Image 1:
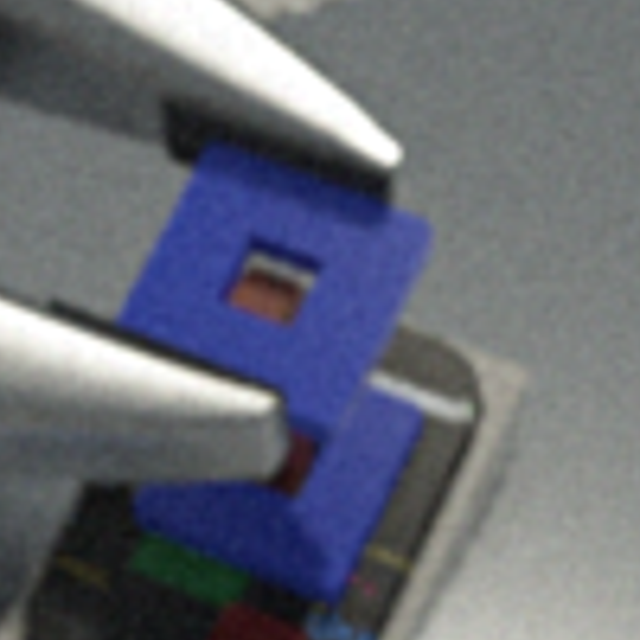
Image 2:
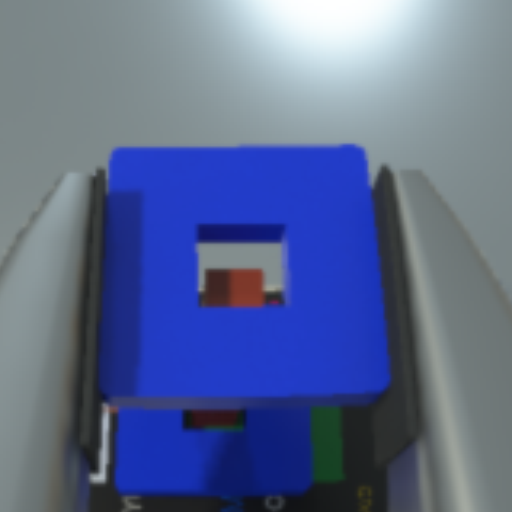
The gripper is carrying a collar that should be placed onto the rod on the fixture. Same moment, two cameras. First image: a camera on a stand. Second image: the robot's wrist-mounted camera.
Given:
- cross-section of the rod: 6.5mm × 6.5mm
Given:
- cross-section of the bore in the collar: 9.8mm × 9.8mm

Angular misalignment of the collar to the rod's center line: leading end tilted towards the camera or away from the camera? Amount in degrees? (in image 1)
0.0°
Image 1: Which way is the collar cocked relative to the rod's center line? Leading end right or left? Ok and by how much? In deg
left, 0.1°
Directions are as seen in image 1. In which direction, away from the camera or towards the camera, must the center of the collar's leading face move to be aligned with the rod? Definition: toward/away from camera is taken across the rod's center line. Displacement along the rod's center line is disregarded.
away
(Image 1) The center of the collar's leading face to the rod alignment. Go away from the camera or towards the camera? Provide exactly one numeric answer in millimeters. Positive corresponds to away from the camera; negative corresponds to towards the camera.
+1.2
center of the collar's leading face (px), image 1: (273, 301)
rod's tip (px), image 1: (264, 293)
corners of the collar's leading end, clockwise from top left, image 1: (212, 161), (436, 244), (336, 448), (108, 358)
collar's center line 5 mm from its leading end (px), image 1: (271, 281)
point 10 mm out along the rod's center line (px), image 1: (260, 254)
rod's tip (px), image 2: (235, 294)
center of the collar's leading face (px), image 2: (239, 282)
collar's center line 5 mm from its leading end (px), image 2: (243, 265)
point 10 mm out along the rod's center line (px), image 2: (241, 259)
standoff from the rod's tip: 0.2 mm
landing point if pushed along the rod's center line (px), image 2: (239, 283)
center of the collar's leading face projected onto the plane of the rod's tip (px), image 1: (273, 301)
